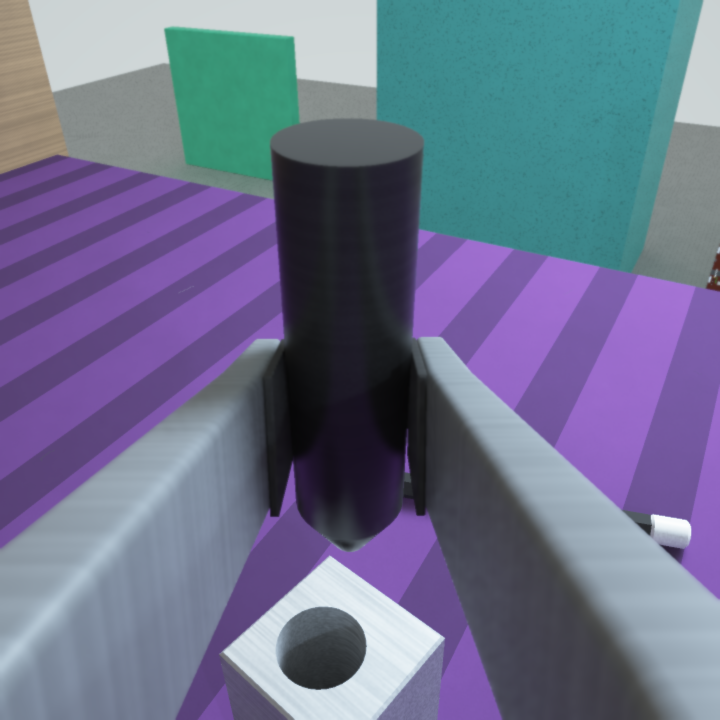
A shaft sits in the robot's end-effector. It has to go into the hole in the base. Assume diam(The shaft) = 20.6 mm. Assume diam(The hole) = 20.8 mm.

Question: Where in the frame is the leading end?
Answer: [349, 538]
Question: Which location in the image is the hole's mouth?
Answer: [321, 645]
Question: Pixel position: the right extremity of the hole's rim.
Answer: [366, 642]
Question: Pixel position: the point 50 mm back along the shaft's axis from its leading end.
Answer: [348, 331]
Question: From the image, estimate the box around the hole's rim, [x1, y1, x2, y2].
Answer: [275, 606, 366, 689]
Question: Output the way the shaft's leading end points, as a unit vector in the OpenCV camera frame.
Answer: [0.00, 0.82, 0.58]
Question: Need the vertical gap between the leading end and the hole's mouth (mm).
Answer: 33.6 mm
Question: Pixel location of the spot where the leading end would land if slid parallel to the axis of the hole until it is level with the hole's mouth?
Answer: [353, 637]
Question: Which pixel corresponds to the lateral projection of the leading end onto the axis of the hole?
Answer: [313, 547]
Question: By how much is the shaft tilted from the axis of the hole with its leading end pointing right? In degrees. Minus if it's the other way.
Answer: -1
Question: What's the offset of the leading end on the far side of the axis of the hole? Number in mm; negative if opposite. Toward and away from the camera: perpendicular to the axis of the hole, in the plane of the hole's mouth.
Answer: 1.5
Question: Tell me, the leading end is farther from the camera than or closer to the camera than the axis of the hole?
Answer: farther
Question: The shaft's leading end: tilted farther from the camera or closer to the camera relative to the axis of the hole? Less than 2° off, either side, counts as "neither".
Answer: neither
